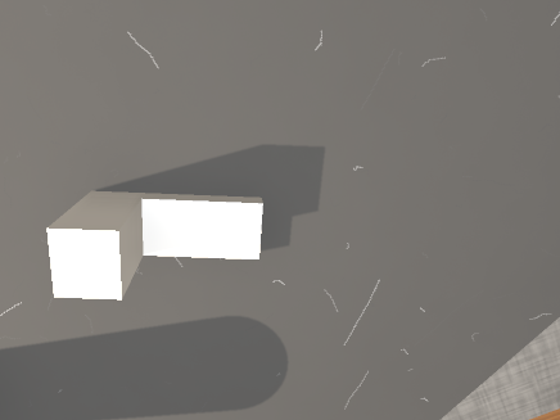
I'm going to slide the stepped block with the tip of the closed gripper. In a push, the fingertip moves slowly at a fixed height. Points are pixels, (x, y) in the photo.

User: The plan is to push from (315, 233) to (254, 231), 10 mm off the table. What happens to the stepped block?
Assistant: It slides along with almost no turn.
